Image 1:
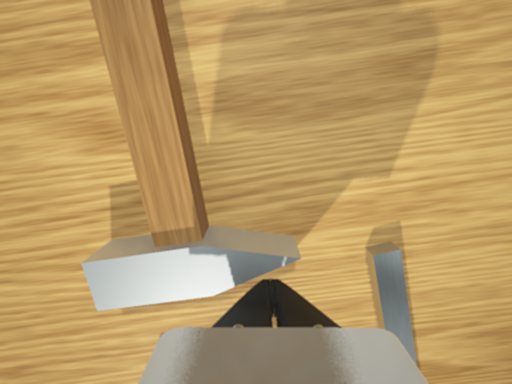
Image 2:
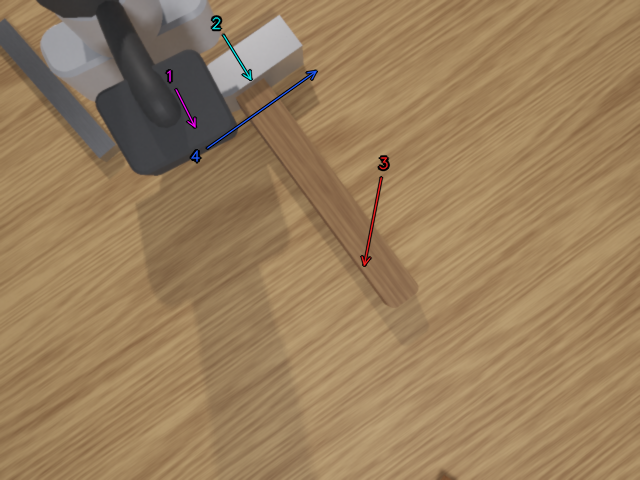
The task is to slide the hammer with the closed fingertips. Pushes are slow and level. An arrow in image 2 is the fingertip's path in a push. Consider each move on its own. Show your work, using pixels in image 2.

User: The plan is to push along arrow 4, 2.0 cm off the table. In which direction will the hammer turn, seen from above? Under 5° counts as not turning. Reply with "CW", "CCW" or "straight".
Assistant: Center of mass: (252, 86)
Path: (207, 148) to (315, 71)
Looking along the push, its line passes 2.2 cm right of the center of mass.
Pushing on the right turns it counterclockwise.
Answer: CCW

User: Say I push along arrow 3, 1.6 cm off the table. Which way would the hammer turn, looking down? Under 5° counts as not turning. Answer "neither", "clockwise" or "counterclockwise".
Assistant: Center of mass: (252, 86)
Path: (381, 177) to (364, 264)
Looking along the push, its line passes 11.6 cm left of the center of mass.
Pushing on the left turns it clockwise.
Answer: clockwise
